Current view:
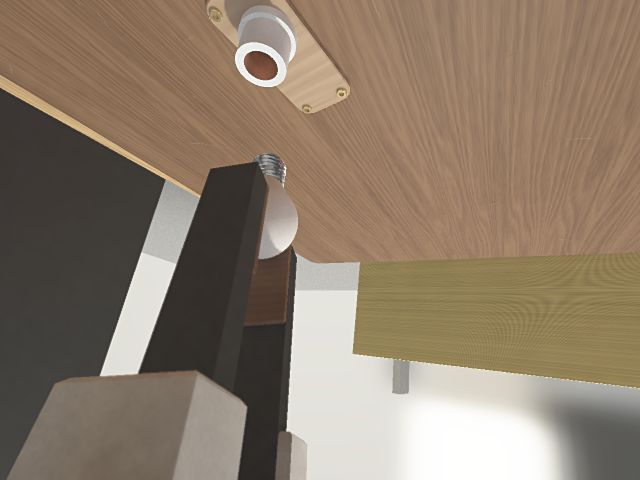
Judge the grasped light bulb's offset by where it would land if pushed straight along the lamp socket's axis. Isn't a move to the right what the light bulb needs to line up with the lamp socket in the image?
No
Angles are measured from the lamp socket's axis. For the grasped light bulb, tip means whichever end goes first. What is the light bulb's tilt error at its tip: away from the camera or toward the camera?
The tip is off by 20° away from the camera.
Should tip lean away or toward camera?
toward
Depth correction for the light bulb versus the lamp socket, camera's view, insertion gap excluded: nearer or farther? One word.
nearer
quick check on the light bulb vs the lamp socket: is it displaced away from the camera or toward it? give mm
away from the camera, 1.3 mm
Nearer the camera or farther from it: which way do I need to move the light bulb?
Nearer the camera.
